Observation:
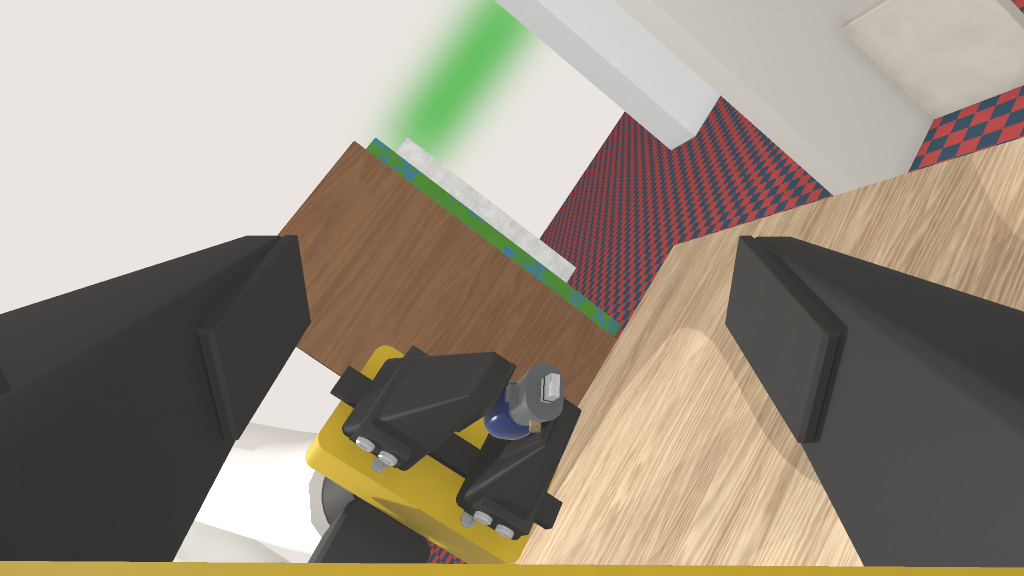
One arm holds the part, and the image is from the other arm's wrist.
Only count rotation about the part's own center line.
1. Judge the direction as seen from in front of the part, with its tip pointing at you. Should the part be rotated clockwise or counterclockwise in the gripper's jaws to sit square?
clockwise

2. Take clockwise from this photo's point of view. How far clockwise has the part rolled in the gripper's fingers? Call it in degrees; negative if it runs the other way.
-23.0

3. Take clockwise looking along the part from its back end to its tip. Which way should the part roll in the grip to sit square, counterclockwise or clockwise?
counterclockwise

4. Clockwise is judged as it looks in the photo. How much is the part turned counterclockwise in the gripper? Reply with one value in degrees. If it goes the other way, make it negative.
23.0
